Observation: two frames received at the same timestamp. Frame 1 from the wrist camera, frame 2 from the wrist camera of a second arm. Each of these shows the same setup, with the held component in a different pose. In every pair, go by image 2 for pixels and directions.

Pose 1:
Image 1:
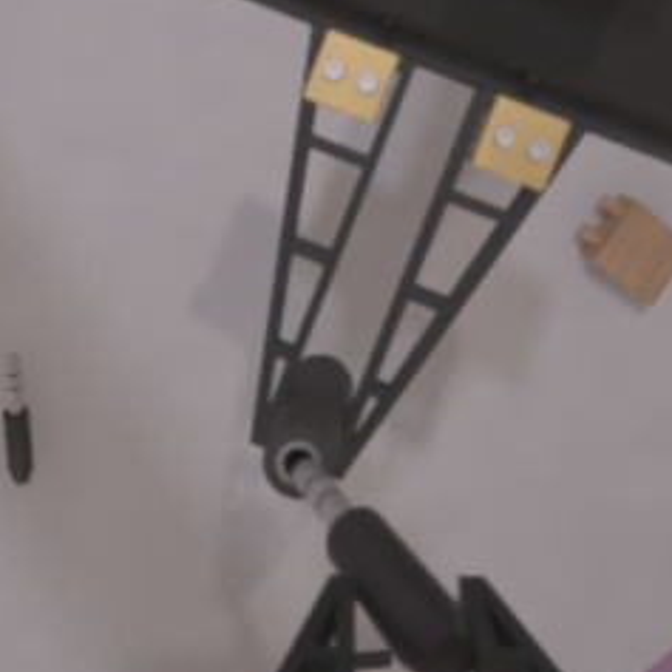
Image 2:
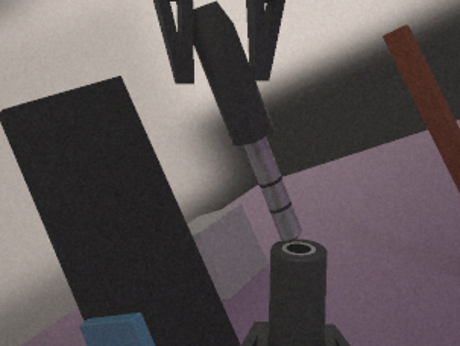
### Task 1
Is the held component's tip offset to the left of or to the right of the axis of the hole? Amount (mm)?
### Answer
2 mm left
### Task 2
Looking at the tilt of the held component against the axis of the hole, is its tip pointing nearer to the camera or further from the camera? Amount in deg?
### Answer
7° further
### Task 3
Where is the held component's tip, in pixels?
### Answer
(292, 237)
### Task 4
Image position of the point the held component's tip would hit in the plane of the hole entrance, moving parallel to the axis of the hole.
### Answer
(291, 248)

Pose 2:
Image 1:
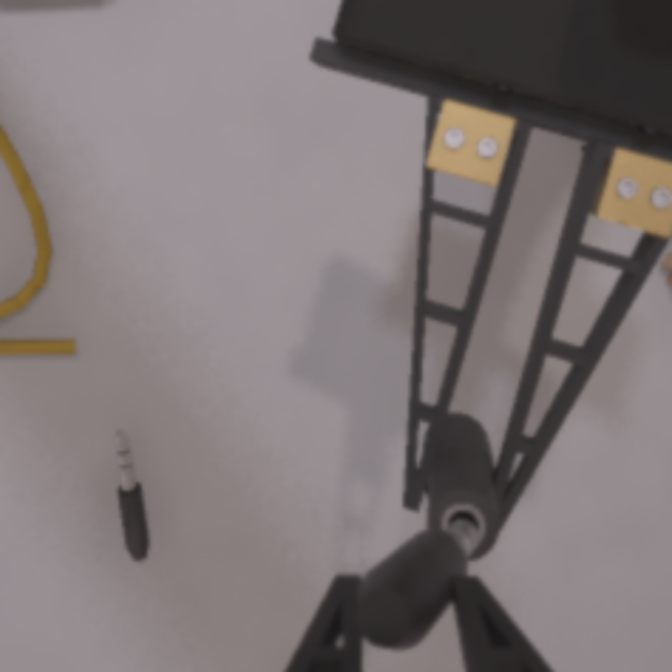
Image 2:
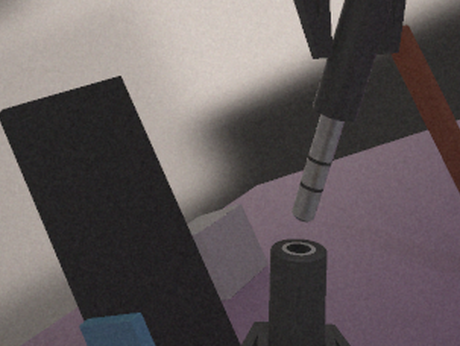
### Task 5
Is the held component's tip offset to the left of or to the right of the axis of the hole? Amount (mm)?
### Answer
1 mm right
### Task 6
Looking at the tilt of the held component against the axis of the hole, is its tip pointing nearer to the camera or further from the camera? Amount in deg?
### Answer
7° further
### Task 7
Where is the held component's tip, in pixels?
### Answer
(302, 217)
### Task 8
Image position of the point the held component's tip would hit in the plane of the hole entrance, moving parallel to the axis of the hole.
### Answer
(301, 250)

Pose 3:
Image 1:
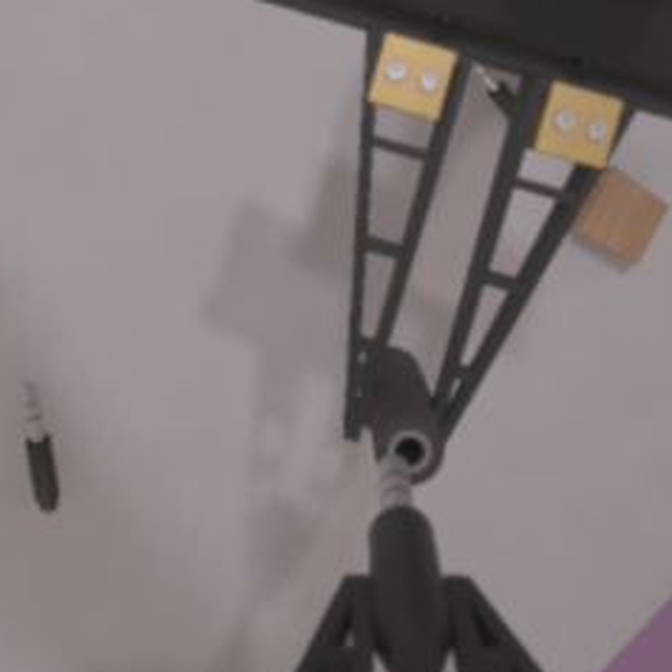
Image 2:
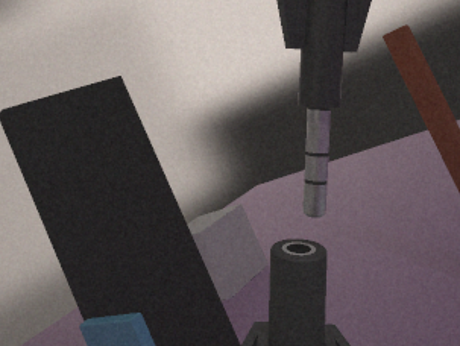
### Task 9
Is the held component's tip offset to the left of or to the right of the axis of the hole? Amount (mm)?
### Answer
4 mm right
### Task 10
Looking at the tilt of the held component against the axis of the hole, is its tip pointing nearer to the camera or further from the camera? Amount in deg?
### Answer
3° nearer
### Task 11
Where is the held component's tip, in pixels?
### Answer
(314, 215)
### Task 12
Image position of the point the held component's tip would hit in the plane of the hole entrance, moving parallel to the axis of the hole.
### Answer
(313, 247)

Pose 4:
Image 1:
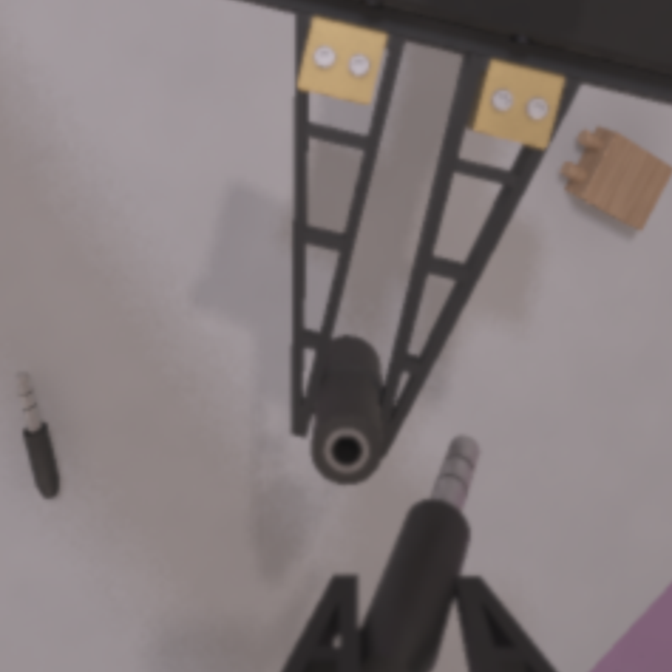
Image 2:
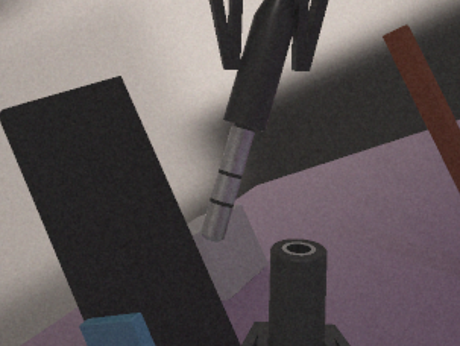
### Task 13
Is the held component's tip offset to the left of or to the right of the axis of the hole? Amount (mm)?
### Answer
23 mm left
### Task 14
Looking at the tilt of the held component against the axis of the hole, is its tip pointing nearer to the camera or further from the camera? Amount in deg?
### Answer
10° nearer
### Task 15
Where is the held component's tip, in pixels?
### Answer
(211, 239)
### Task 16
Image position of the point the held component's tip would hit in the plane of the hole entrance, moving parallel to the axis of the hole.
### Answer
(210, 258)

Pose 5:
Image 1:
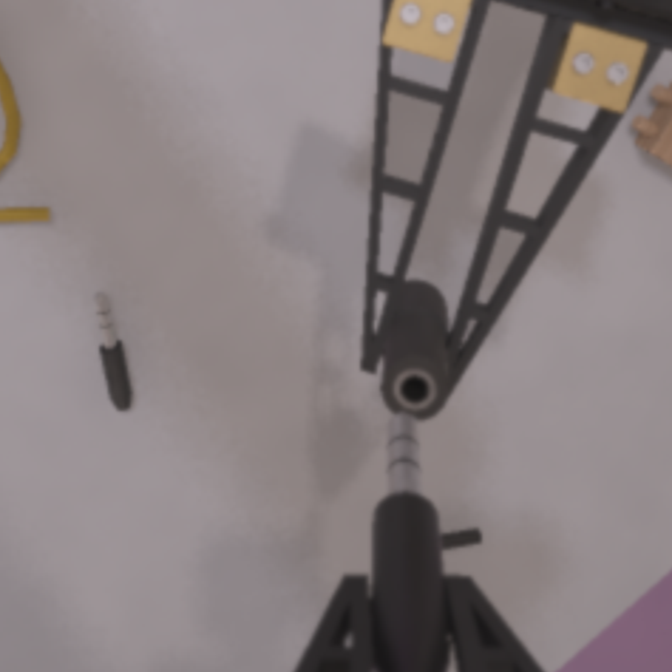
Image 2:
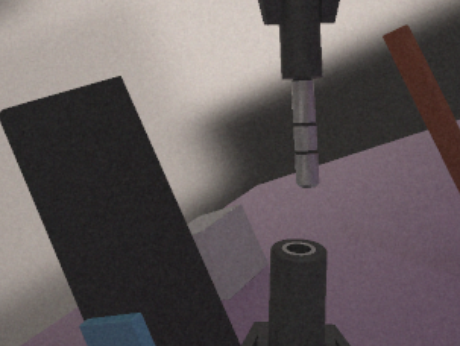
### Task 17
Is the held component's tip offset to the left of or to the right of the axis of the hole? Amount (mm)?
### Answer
2 mm right
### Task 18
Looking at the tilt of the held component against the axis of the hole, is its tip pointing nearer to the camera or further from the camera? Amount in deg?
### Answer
7° nearer
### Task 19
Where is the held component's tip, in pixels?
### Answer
(308, 186)
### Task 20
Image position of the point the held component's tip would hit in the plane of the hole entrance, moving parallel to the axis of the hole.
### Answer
(306, 246)
